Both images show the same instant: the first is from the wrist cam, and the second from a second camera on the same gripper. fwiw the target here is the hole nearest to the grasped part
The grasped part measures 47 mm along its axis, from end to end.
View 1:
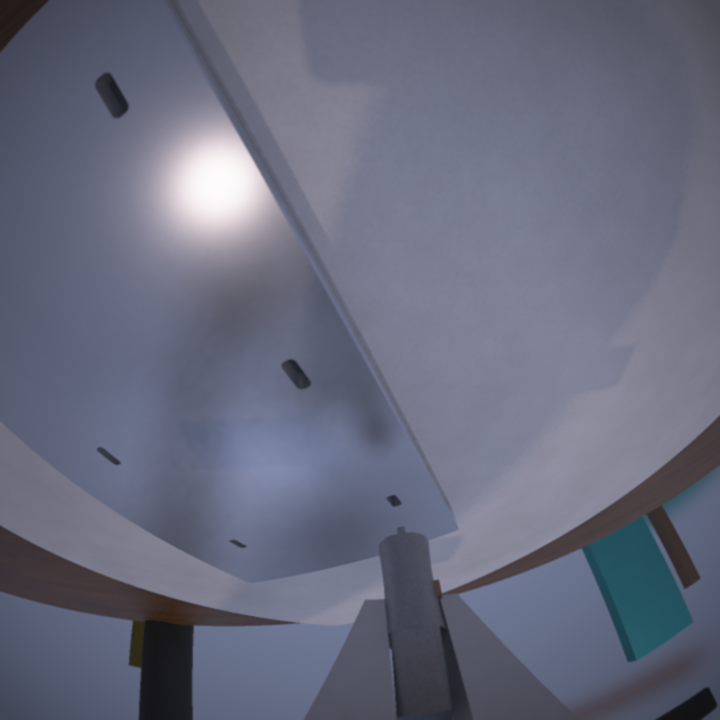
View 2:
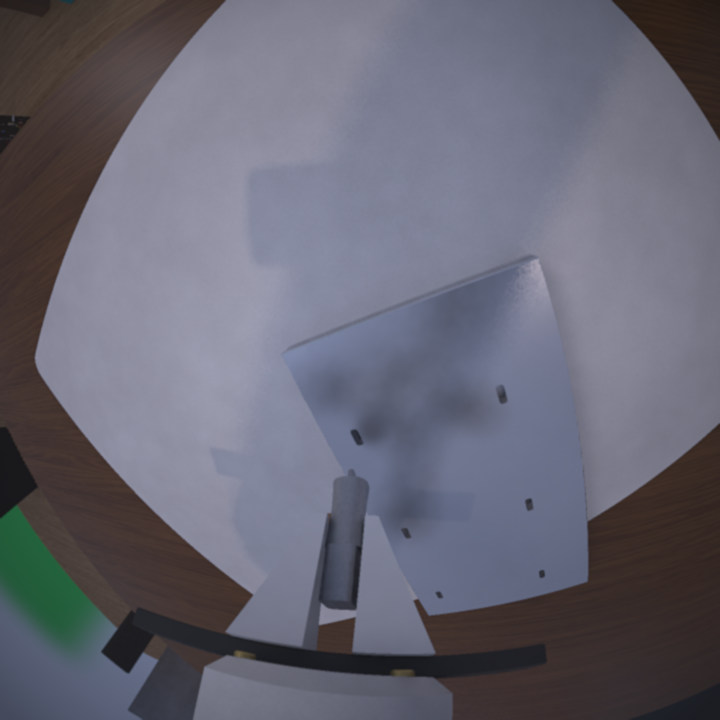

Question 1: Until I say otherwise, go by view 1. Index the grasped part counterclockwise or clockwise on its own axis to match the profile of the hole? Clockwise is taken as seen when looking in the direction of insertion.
Counterclockwise

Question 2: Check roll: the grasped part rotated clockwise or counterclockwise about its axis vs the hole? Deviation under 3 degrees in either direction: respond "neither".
Clockwise

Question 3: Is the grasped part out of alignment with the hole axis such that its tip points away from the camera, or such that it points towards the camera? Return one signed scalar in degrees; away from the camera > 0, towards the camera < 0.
17.9

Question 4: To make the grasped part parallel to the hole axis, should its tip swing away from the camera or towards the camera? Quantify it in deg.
Towards, 17.9 degrees

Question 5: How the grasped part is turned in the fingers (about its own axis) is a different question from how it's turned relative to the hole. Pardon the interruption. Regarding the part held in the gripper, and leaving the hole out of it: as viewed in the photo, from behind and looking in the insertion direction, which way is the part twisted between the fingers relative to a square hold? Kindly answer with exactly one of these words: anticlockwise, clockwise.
anticlockwise

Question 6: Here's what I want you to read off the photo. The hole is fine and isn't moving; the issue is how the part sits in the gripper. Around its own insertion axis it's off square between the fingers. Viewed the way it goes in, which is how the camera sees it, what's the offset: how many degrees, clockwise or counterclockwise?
9.6 degrees counterclockwise

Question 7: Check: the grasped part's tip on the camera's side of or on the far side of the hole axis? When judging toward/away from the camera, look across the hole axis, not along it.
Camera's side

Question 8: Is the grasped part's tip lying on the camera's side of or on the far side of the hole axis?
Camera's side

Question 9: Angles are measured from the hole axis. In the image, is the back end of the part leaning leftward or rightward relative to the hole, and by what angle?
Leftward, 3.4°

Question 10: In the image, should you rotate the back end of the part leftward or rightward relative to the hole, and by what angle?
Rightward, 3.4°
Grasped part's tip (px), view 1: (401, 534)
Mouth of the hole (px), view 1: (394, 501)
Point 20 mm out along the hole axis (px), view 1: (408, 565)
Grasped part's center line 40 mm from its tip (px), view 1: (421, 685)
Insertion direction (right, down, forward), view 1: [-0.12, -0.60, 0.79]
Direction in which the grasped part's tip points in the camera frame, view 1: [0.00, -0.35, 0.94]
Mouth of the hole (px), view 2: (356, 437)
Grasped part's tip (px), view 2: (352, 473)
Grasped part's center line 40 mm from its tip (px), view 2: (341, 582)
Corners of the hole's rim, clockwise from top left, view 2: (349, 430), (356, 428), (364, 444), (357, 446)
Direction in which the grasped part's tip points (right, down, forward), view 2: [0.08, -0.61, 0.79]
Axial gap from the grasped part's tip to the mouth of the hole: 14 mm
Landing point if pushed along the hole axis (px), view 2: (360, 451)
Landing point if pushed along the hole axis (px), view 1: (391, 490)

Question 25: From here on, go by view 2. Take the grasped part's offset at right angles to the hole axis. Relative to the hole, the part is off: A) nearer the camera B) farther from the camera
B

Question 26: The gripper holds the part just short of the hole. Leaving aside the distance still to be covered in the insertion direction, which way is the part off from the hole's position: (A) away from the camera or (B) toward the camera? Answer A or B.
A
